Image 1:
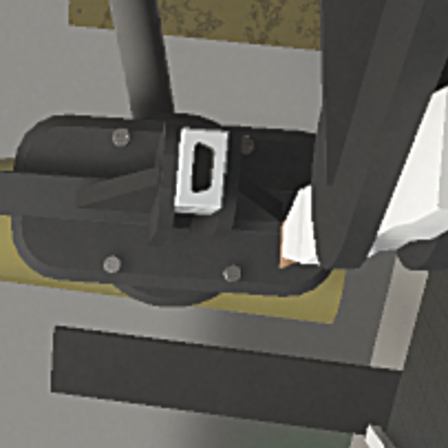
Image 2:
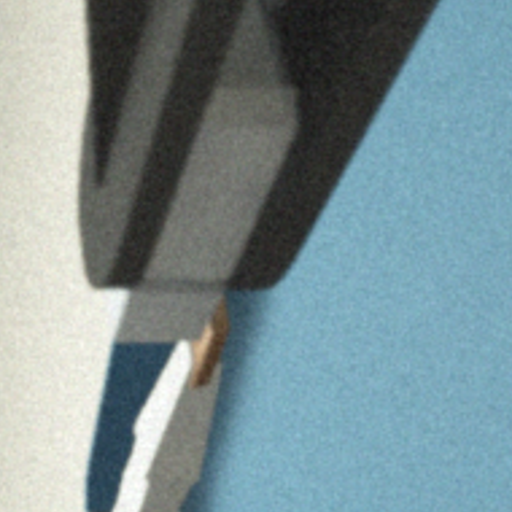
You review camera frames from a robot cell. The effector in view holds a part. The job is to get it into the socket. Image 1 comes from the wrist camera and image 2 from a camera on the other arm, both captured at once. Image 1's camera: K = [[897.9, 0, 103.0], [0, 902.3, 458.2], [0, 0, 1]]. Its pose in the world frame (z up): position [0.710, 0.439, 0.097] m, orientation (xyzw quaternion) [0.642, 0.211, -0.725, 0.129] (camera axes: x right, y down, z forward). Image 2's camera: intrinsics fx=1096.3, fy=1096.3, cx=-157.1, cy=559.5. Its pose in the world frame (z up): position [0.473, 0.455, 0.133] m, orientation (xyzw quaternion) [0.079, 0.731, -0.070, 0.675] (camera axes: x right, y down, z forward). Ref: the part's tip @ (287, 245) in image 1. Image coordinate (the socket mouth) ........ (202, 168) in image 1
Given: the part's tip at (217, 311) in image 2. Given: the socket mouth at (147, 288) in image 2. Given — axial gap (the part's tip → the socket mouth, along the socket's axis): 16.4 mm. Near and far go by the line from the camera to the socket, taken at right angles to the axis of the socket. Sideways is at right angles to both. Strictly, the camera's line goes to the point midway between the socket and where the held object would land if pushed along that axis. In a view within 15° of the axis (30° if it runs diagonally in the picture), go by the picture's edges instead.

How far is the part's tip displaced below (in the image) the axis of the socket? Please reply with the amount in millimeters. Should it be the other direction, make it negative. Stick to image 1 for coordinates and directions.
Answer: 12.4
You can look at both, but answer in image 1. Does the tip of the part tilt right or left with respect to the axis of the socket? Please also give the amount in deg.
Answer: Left, 2°
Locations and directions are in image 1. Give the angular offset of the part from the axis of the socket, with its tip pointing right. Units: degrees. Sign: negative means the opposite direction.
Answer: -2
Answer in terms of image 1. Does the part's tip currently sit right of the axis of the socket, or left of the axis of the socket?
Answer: Right
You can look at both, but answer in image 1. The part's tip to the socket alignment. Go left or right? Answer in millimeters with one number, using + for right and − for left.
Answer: -11.8
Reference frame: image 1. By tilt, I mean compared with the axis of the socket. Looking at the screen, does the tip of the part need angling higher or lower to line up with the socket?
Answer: Higher
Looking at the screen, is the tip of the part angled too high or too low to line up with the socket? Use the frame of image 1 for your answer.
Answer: Too low
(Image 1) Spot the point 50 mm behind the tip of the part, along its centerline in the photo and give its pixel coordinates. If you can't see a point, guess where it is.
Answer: (391, 192)
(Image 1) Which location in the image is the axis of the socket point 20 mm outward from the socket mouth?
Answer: (211, 154)
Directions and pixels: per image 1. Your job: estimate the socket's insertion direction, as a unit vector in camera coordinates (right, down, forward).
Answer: [0.04, -0.22, 0.97]
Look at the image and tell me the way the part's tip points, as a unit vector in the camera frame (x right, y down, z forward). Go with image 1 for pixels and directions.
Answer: [0.01, -0.14, 0.99]
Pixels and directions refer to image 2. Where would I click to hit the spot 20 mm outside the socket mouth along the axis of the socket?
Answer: (99, 422)
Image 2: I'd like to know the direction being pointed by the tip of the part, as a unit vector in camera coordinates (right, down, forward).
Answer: [-0.03, -0.54, -0.84]
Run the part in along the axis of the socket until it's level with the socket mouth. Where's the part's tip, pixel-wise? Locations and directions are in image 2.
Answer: (271, 190)
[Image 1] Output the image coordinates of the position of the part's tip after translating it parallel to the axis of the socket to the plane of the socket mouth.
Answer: (272, 246)
